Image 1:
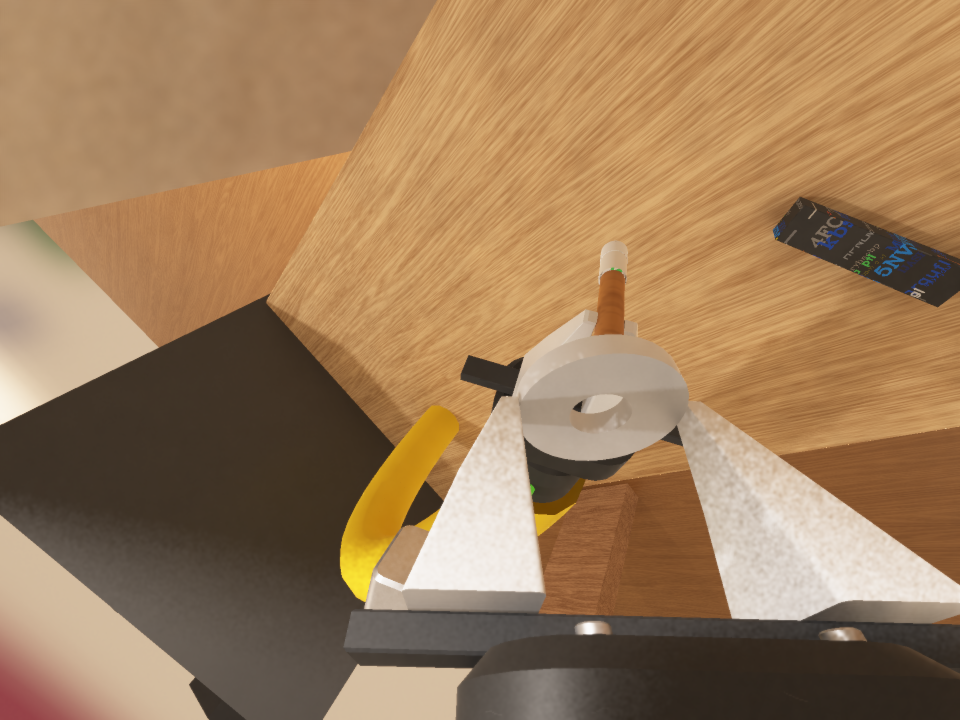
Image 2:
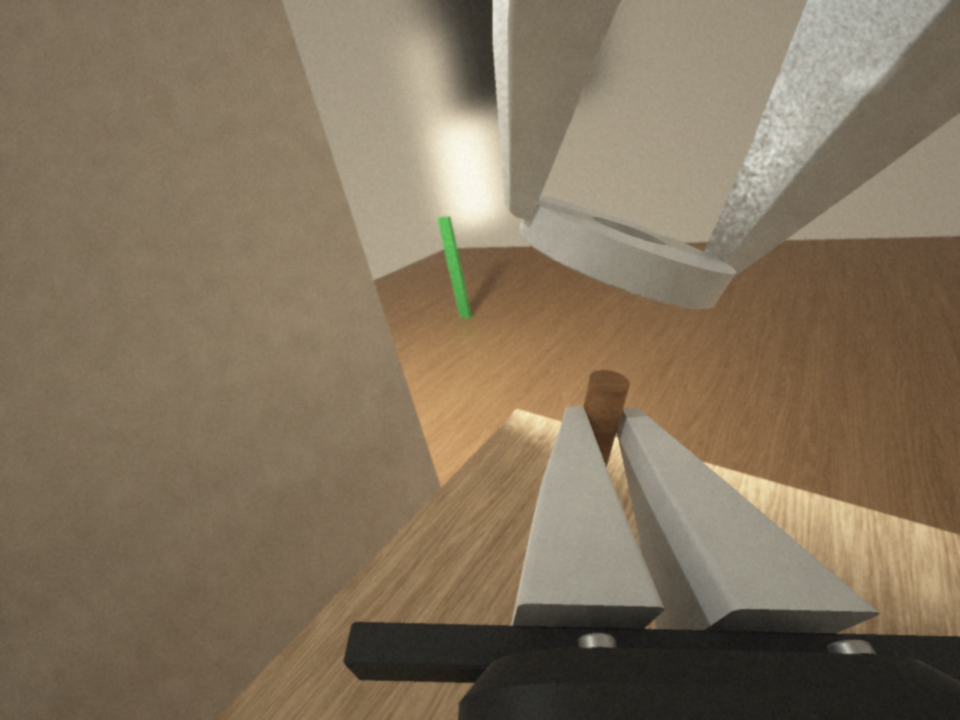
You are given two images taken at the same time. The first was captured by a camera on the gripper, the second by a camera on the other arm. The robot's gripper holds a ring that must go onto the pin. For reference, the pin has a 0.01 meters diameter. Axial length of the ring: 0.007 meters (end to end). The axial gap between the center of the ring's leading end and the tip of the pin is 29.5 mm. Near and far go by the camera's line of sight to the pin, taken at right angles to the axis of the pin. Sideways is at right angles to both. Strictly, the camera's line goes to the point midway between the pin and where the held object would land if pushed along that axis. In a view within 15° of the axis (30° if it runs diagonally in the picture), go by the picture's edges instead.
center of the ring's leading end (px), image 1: (594, 394)
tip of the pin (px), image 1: (608, 345)
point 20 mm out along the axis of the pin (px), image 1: (605, 384)
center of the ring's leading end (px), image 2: (613, 262)
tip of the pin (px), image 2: (609, 380)
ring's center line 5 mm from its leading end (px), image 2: (623, 240)
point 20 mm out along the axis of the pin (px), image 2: (626, 308)
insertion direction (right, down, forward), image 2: [-0.02, 0.85, 0.53]
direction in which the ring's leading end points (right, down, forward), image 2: [-0.28, 0.82, 0.50]
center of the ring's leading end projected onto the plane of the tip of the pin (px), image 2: (590, 371)
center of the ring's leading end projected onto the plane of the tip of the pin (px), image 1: (600, 333)
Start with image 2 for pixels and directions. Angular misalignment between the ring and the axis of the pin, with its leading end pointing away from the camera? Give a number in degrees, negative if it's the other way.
-7
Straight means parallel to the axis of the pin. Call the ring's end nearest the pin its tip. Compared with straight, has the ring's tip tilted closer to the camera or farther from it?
Closer to the camera.
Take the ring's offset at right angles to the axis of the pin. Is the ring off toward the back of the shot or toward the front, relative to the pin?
Toward the back
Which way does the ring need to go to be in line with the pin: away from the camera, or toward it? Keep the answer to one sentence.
It needs to go toward the camera.
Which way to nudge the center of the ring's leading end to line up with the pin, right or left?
right
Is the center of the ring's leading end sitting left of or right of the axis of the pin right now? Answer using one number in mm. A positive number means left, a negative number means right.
5.1
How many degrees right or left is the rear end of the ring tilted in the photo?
14° right.
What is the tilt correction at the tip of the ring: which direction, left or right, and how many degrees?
Right, 14°
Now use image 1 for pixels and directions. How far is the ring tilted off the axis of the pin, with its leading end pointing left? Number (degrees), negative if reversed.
15
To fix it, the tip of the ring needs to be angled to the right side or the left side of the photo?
It needs to be angled to the right side.
